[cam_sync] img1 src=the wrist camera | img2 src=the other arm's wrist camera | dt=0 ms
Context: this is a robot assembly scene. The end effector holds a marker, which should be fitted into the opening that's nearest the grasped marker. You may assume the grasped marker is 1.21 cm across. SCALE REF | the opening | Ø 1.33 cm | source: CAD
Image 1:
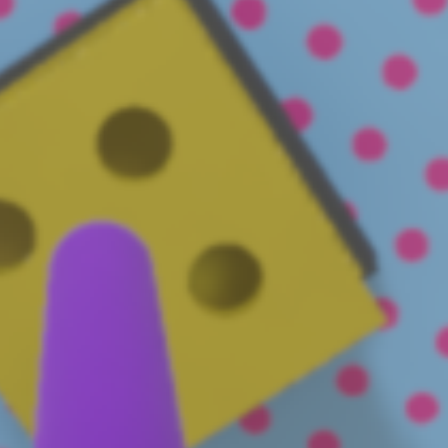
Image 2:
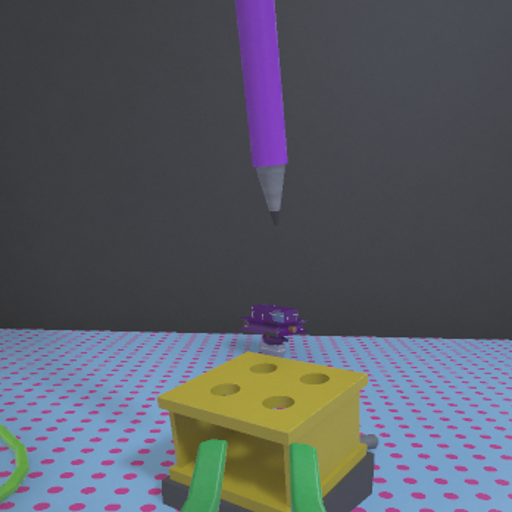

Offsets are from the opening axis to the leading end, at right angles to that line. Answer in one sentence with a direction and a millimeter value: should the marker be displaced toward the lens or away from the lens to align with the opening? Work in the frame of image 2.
It should be displaced 2.1 mm toward the lens.

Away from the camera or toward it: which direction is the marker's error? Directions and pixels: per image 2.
Away from the camera.

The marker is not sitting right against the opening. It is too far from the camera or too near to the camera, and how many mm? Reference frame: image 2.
Too far from the camera, by 2.1 mm.

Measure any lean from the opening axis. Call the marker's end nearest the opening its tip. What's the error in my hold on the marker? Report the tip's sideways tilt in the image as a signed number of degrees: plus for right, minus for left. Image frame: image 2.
2°

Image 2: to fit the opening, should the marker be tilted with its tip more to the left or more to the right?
left

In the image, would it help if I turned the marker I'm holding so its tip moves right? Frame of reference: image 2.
No

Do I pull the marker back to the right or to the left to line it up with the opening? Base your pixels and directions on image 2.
left

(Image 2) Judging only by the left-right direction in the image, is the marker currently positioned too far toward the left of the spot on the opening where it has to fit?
No

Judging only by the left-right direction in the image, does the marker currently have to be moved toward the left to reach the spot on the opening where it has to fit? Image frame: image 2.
Yes
